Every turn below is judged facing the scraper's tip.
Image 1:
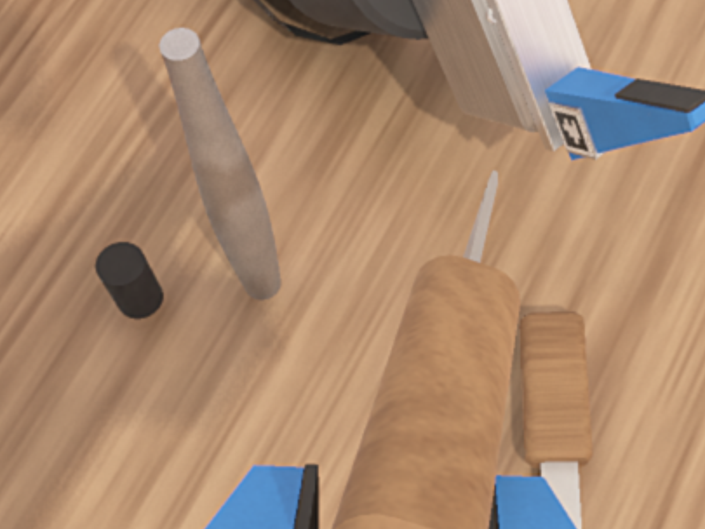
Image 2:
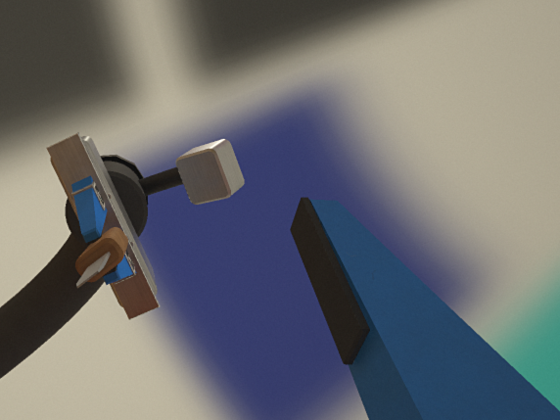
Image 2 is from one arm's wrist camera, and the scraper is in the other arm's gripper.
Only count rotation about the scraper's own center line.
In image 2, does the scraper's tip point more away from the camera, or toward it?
toward
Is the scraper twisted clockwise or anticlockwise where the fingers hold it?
anticlockwise
